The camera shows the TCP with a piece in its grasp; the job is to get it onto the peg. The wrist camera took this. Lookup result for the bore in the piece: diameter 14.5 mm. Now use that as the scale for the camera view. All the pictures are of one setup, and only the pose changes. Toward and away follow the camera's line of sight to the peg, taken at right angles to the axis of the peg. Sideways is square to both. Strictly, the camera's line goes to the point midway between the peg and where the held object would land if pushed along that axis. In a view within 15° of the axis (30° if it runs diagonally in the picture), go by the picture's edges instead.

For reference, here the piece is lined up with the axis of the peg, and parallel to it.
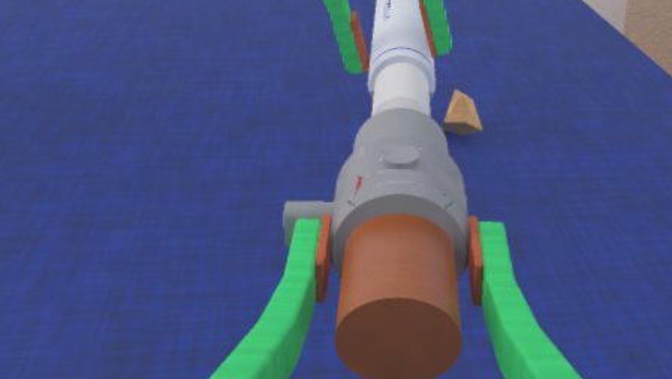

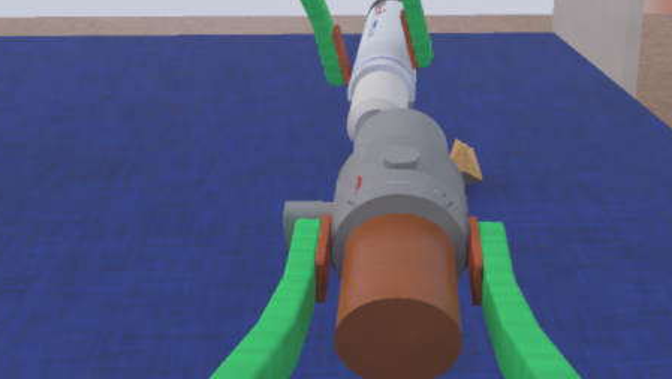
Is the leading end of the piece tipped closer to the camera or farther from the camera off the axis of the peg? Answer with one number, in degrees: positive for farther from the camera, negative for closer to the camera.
-4.8
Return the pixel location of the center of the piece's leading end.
[400, 150]

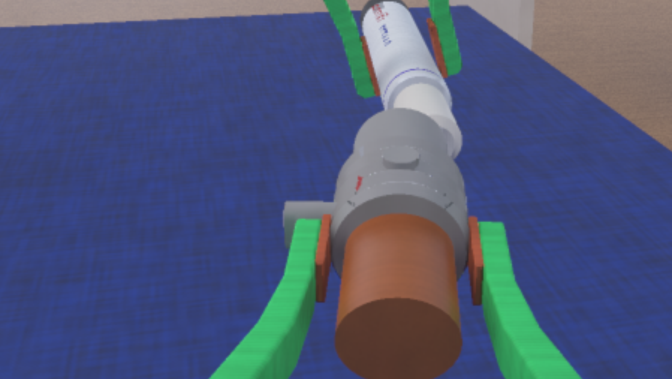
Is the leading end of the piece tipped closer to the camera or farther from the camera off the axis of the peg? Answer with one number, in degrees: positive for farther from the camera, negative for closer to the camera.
-0.6
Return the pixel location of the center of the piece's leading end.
[400, 150]

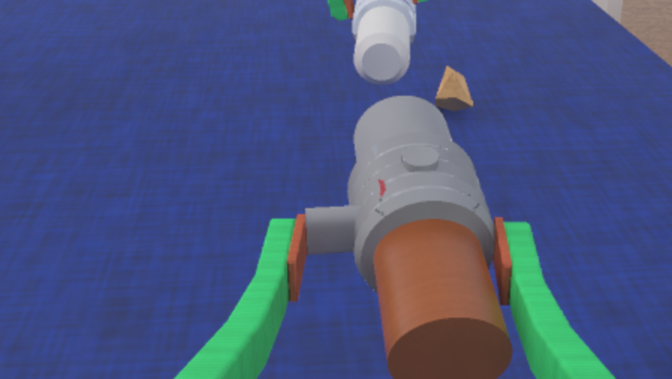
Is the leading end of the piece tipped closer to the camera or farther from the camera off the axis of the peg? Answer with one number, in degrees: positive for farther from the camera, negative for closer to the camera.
-5.6
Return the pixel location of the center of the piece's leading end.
[400, 136]

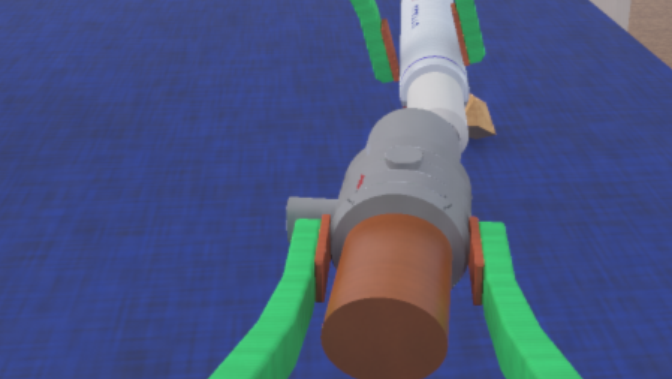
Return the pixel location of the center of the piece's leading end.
[413, 150]

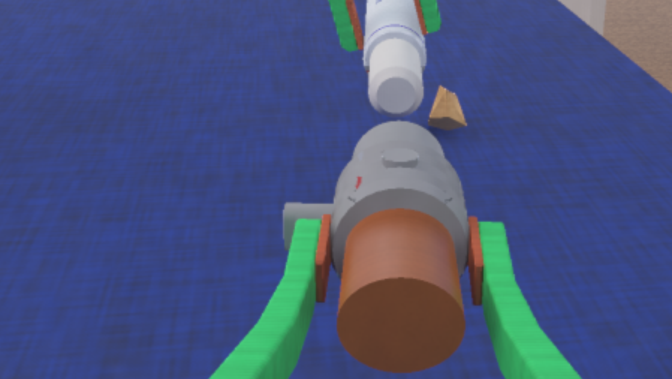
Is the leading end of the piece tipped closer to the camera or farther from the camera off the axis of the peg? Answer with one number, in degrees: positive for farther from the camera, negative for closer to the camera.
4.8
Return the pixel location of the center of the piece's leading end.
[398, 164]

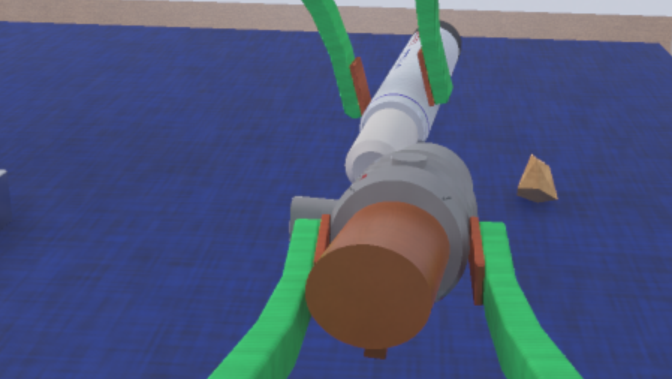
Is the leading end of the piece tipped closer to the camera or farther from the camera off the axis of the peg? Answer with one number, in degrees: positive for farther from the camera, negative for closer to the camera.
9.1
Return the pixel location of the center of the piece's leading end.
[426, 188]

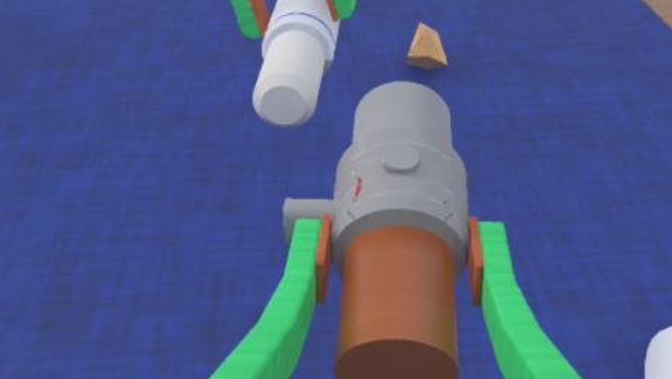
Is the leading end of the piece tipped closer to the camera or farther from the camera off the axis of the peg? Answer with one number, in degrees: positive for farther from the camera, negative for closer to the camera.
-6.7
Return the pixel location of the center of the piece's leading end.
[402, 120]
